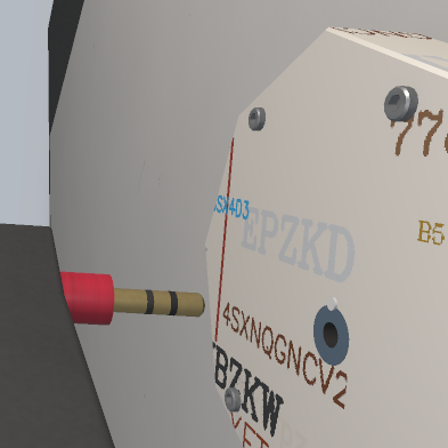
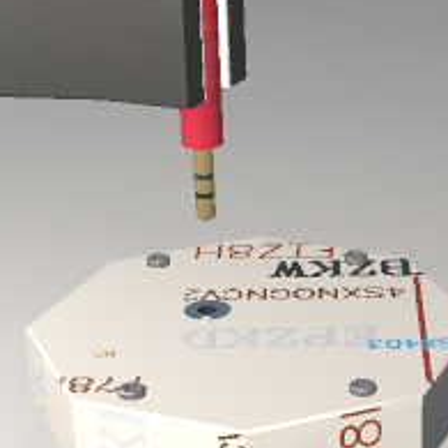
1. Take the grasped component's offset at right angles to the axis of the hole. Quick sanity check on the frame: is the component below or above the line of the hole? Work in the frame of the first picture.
Above
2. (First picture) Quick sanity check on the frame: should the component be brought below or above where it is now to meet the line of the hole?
Below
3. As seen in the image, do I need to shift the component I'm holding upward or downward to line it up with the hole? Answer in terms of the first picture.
downward
